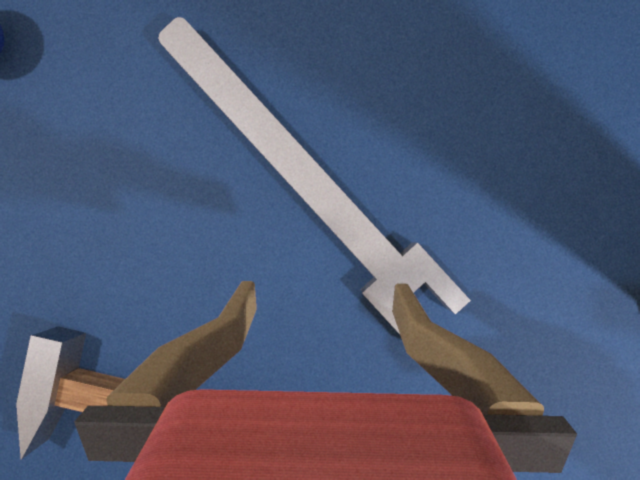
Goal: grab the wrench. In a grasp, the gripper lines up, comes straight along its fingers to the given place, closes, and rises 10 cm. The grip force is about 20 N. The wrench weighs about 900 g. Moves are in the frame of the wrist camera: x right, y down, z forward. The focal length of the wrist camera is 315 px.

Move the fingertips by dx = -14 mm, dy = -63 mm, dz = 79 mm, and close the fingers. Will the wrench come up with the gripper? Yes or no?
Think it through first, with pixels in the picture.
Open fingertips: (258, 192) and (348, 193)
Their height above the table: 8 mm
Way in: a finger hits the wrench at (351, 207).
Answer: No
